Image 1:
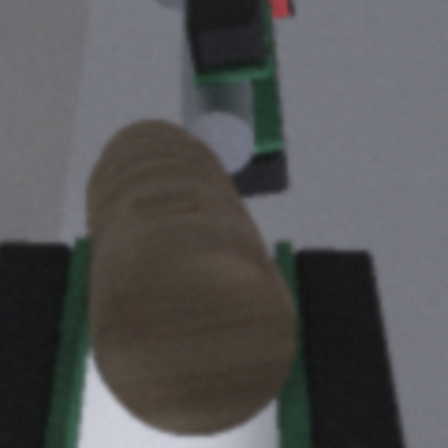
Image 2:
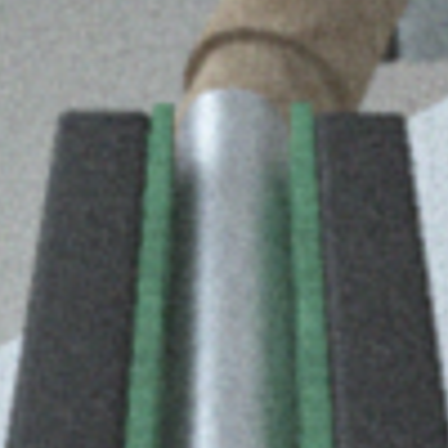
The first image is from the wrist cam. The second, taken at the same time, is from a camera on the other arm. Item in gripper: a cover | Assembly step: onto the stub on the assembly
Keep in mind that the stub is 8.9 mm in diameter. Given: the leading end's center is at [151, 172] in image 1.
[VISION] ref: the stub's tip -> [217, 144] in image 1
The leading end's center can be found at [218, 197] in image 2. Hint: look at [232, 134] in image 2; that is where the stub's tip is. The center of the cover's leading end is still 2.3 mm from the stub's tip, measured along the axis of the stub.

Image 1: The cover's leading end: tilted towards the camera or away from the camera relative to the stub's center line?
away
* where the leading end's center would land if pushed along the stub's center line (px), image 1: [152, 162]
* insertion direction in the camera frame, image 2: [0.00, 0.52, -0.86]
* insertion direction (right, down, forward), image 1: [0.02, -0.55, 0.84]
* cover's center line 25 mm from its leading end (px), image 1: [166, 227]
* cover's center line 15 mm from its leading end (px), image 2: [272, 87]
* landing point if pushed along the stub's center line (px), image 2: [218, 213]
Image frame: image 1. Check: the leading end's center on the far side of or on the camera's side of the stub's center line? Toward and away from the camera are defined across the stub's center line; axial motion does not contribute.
far side
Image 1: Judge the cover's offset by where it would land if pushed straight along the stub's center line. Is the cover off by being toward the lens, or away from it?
Away from the lens, 3 mm.
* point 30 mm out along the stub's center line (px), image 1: [221, 299]
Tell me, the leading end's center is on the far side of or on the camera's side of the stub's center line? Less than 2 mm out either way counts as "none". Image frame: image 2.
far side
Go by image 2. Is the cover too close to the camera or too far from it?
Too far
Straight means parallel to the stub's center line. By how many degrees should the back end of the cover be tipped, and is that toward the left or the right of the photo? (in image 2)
19°, toward the left.
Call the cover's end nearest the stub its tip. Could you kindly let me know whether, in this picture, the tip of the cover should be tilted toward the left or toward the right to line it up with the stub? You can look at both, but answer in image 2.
The tip should be tilted toward the right.
